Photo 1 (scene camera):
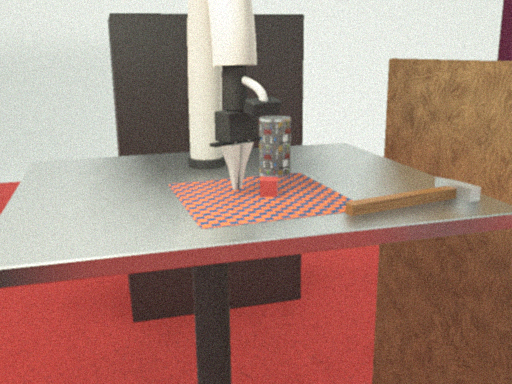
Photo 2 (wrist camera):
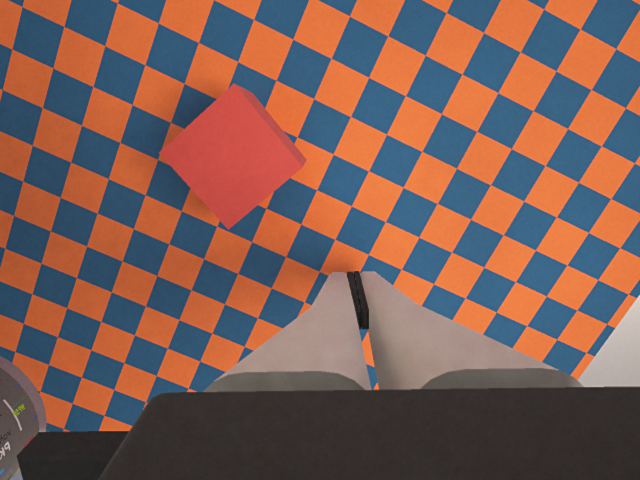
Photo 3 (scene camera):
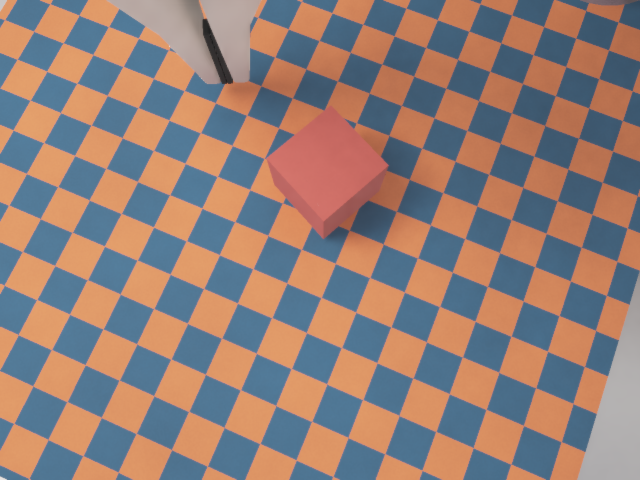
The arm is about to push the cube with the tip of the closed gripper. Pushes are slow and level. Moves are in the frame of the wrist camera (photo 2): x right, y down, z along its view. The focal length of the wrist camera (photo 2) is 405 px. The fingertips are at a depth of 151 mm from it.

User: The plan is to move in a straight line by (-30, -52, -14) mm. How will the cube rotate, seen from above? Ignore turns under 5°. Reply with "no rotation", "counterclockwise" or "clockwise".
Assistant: counterclockwise

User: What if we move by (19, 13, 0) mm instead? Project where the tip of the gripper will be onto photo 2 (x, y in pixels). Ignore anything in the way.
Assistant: (403, 314)

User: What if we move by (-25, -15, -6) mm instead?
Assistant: (284, 237)
